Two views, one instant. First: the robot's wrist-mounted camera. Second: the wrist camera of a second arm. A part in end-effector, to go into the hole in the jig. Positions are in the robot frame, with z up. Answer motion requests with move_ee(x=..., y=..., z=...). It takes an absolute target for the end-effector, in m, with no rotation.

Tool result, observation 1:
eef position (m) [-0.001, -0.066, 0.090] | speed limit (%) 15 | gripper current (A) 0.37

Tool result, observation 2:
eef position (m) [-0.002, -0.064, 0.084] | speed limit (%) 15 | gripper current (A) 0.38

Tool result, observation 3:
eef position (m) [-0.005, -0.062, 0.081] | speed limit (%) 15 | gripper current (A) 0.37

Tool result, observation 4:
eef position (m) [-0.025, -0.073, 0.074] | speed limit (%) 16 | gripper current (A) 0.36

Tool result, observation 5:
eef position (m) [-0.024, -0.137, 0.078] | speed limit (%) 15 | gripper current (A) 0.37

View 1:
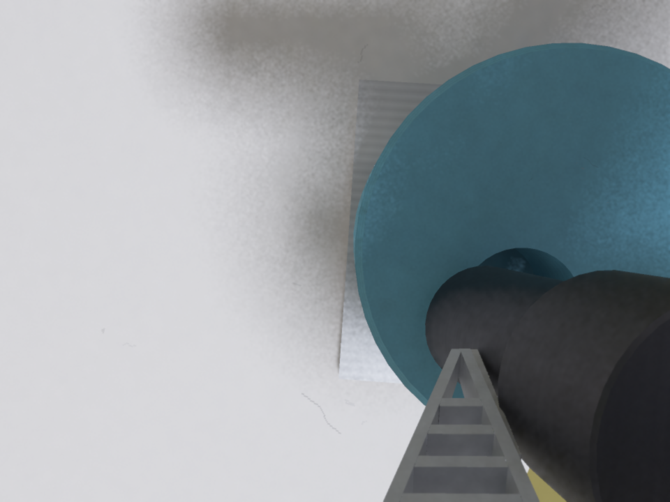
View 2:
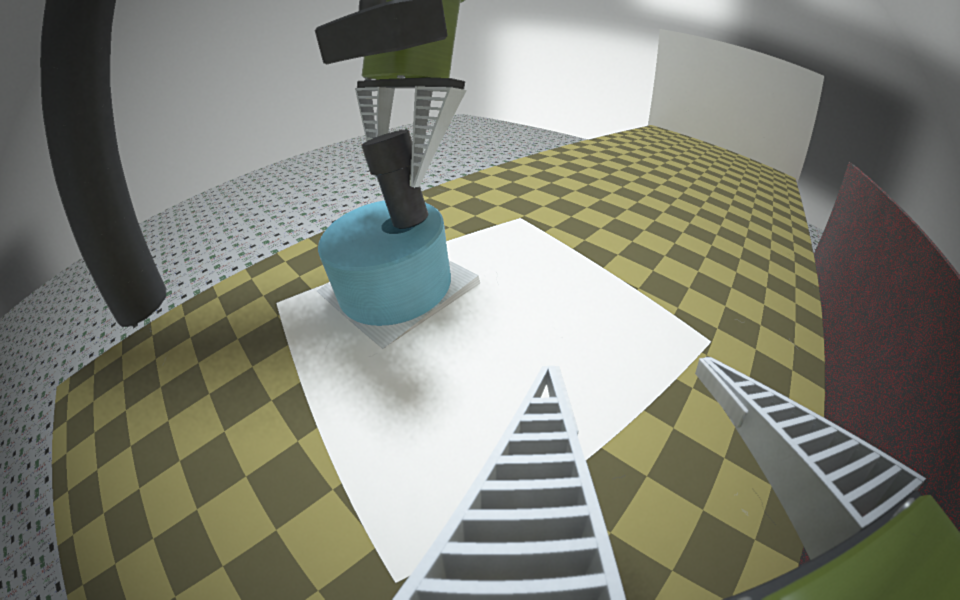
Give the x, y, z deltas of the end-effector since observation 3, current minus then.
[-0.019, -0.075, -0.003]
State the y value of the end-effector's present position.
-0.137 m
